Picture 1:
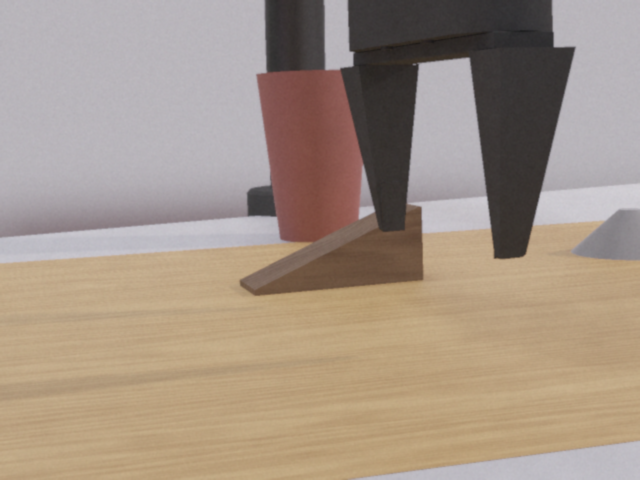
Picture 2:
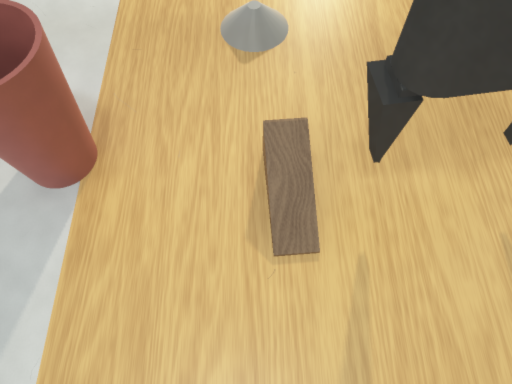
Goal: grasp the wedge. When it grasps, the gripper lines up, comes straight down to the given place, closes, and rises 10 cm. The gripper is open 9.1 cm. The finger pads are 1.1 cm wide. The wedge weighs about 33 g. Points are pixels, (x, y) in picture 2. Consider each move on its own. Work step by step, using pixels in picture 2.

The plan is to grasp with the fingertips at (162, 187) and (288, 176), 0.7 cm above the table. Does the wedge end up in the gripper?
Way in: a finger hits the wedge at (290, 156).
Answer: No

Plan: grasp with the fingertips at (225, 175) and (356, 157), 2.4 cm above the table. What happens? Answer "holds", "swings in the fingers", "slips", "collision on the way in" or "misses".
Way in: clear.
The fingers overlap it by 0.4 cm from their tips.
Width at the pads: 3.1 cm
Once gripped, the pads press on it about 5° from head-on.
Weight: about 33 g
Center of mass: (288, 174), 0.2 cm horizontally from the middle of where it's gripped
The pads can hold that.
Answer: holds

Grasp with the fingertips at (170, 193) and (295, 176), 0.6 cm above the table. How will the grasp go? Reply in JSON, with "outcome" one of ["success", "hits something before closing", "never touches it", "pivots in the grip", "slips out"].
Way in: a finger hits the wedge at (297, 154).
Answer: {"outcome": "hits something before closing"}

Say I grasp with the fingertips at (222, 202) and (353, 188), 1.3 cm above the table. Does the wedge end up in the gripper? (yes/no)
Way in: clear.
The fingers overlap it by 0.7 cm from their tips.
Width at the pads: 3.1 cm
Once gripped, the pads press on it head-on.
Weight: about 33 g
Center of mass: (288, 174), 1.7 cm horizontally from the middle of where it's gripped
The pads can hold that.
Answer: yes

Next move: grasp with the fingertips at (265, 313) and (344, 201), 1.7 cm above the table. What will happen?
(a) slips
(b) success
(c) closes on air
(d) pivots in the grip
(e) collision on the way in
Way in: clear.
Between the pads: nothing. They close 0.8 cm short of it.
Answer: c
